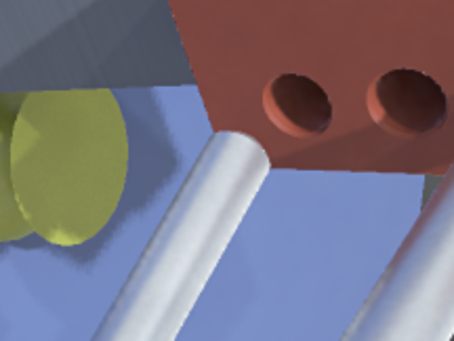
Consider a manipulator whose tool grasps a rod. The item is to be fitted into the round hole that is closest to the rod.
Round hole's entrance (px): (296, 106)
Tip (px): (242, 147)
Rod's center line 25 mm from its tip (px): (144, 318)
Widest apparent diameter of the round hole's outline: 68 px
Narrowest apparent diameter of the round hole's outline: 53 px
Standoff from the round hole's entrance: 1.21 cm
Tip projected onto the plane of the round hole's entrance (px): (290, 86)
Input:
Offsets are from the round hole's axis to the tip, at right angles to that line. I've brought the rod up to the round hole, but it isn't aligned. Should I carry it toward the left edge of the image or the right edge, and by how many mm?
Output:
The right edge, 2.1 mm
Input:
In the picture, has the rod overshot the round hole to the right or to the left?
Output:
It has overshot to the left.
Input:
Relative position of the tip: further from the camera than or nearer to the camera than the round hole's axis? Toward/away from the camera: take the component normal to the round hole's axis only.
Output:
Nearer
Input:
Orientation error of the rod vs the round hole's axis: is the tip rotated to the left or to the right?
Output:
Left
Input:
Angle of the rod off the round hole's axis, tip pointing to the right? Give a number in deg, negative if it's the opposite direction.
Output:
-7
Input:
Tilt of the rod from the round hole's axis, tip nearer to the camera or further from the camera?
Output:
Nearer
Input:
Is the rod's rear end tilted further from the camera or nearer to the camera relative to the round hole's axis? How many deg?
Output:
Further, 8 deg
